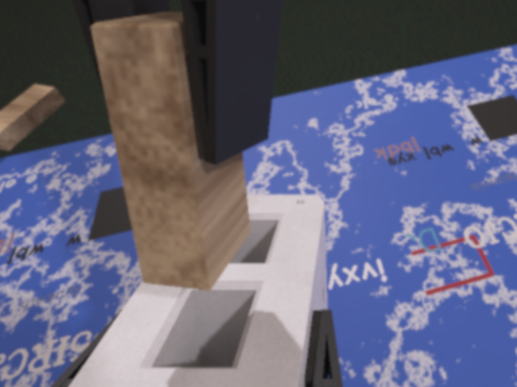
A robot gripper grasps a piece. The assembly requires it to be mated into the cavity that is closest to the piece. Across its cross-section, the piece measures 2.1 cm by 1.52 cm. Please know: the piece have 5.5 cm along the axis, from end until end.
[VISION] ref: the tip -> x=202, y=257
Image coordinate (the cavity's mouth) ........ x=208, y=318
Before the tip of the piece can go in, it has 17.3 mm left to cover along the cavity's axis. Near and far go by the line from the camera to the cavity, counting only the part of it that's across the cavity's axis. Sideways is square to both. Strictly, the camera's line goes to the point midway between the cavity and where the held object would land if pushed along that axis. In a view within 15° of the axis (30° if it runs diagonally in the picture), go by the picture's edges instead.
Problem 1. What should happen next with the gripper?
Turn the piece 9 degrees counterclockwise, as seen from its tail end. Then slide it straight in.
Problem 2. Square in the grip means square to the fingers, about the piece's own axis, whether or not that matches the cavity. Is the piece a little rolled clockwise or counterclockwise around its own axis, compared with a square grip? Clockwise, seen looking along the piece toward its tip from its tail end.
counterclockwise
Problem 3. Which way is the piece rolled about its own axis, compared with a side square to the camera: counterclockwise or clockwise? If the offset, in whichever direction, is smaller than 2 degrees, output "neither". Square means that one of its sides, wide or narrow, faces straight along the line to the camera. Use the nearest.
clockwise
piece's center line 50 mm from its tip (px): x=170, y=43
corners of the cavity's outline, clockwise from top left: x=190, y=284, x=256, y=284, x=231, y=361, x=149, y=361
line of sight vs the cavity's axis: 48 degrees
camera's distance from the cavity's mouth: 12.0 cm
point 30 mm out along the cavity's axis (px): x=193, y=212
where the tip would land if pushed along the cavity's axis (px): x=210, y=315
